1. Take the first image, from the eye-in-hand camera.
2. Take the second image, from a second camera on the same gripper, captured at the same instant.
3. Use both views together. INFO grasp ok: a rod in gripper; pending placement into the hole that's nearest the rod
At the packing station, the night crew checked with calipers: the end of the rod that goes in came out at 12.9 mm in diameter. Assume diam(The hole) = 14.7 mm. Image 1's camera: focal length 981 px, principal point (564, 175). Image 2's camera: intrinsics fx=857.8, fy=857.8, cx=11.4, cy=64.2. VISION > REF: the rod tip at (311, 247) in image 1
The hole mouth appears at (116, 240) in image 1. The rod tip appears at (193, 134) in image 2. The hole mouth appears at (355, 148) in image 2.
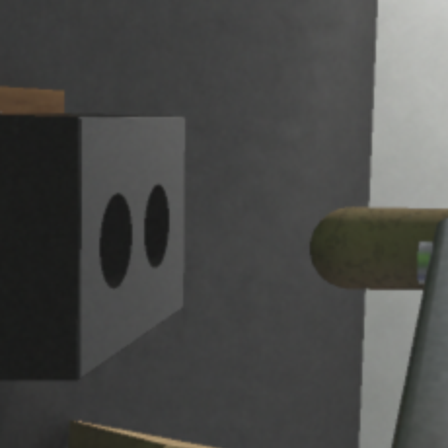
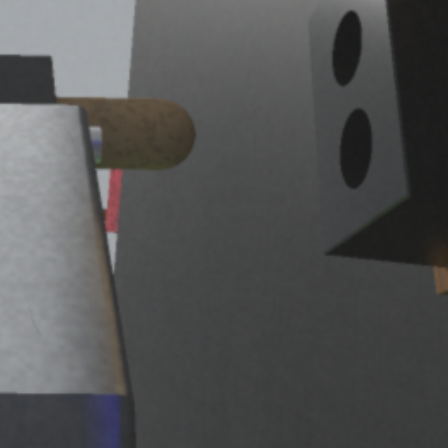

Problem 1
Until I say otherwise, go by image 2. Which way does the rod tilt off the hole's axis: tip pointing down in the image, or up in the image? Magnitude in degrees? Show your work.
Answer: Tip at (193, 134)
10 mm back along its center line: (138, 133)
If it were straight, that would be at (138, 128)
The difference has a component of 4.8 px down in the image
At about 5.54 px/mm, that's 4.8 / 5.54 = 0.9 mm
Its rear end leans asin(0.9 / 10) = 5° that way, so its tip points up in the image
=> 5° up
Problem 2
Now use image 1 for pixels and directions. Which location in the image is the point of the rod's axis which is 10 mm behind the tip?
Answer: (375, 248)
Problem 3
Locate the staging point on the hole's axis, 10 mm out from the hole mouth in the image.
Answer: (184, 241)
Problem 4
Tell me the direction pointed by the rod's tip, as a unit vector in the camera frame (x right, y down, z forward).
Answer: [-1.00, -0.02, -0.02]
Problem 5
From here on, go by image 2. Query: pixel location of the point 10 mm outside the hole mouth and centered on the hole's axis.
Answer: (300, 142)
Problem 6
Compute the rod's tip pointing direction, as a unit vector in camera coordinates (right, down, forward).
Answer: [1.00, 0.02, 0.02]
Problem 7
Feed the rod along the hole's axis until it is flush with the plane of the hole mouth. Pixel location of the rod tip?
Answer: (356, 151)
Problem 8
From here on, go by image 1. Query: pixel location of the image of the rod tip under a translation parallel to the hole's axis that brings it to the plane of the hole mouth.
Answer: (114, 244)
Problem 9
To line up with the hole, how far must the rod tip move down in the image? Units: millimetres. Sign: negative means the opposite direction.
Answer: -0.5
